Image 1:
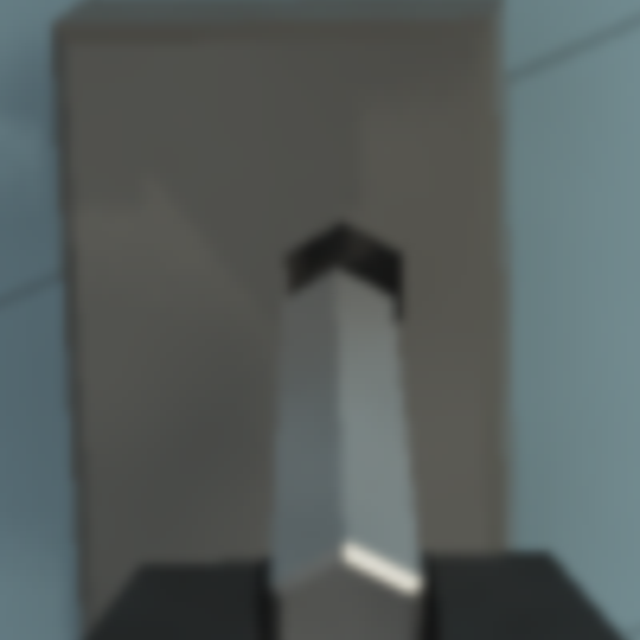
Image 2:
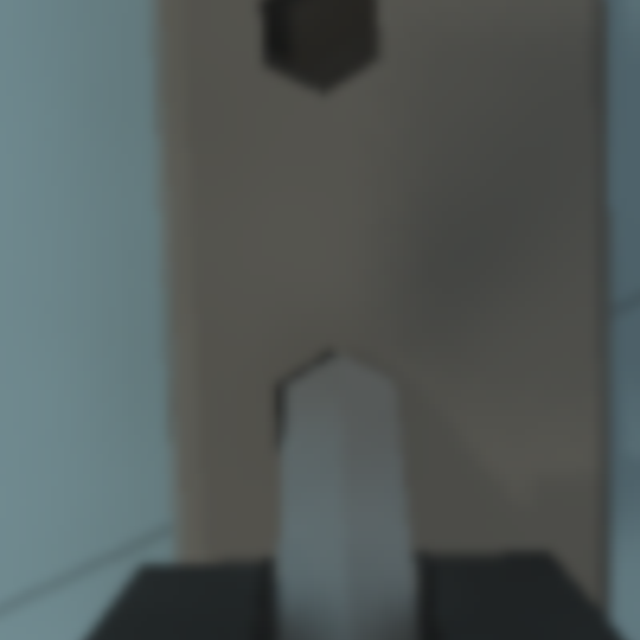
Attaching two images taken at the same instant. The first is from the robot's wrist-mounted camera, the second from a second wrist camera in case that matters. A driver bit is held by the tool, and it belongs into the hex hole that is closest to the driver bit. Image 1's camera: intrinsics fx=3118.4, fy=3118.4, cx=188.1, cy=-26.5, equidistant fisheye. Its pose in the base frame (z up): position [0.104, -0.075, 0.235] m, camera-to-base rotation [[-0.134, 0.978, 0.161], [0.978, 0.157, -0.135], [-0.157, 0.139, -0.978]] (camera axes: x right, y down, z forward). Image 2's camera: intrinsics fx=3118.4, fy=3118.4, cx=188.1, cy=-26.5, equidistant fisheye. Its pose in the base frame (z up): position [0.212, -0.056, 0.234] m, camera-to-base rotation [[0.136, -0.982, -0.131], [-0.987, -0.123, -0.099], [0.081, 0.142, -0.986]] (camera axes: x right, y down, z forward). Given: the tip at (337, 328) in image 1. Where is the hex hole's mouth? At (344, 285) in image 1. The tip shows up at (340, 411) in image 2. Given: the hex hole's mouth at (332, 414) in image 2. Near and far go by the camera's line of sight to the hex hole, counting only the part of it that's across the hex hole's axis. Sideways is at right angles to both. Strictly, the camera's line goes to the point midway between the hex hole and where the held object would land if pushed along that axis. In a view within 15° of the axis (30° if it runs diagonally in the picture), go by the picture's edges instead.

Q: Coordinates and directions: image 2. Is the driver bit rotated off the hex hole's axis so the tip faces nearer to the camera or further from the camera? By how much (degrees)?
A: further, 3°
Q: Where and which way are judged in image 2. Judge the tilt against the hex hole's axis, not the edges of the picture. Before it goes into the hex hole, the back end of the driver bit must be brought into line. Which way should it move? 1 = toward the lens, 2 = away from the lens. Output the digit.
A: 2
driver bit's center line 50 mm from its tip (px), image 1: (345, 582)
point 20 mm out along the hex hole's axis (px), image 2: (373, 505)
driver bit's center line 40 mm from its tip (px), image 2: (347, 619)
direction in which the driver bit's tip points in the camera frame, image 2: [0.04, -0.14, 0.99]
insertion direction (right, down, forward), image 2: [-0.08, -0.14, 0.99]
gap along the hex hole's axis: 5 mm
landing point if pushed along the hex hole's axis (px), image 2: (330, 390)
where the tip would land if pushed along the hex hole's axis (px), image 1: (346, 309)
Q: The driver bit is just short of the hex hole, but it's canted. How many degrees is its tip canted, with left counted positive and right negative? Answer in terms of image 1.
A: +6°
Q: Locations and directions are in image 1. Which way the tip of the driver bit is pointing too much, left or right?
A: It points too much to the left.
